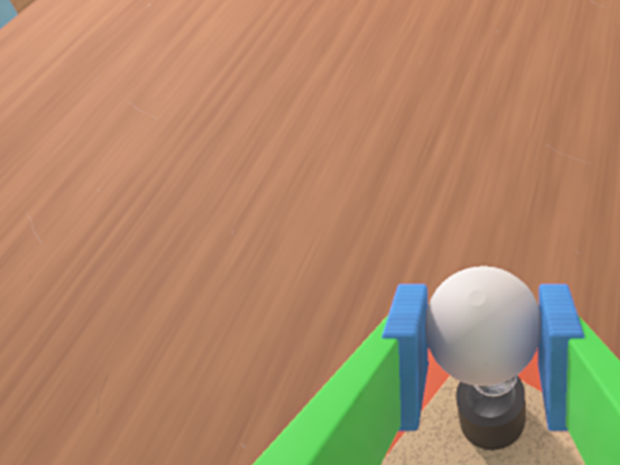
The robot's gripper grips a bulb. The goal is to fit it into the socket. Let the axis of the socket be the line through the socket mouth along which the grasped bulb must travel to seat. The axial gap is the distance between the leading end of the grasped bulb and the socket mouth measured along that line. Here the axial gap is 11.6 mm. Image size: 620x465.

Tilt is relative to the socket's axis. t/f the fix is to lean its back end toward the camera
false
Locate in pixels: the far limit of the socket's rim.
(488, 372)
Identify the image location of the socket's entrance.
(490, 394)
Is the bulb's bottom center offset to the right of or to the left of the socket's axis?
Right
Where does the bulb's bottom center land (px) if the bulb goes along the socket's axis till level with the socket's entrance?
(495, 394)
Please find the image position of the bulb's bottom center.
(494, 374)
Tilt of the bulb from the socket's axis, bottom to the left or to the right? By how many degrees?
4° right
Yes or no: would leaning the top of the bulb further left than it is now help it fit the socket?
no
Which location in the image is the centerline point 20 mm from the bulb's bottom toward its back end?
(487, 344)
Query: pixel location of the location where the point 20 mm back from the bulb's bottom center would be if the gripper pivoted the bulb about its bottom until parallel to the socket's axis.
(491, 335)
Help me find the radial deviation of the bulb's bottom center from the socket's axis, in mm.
2
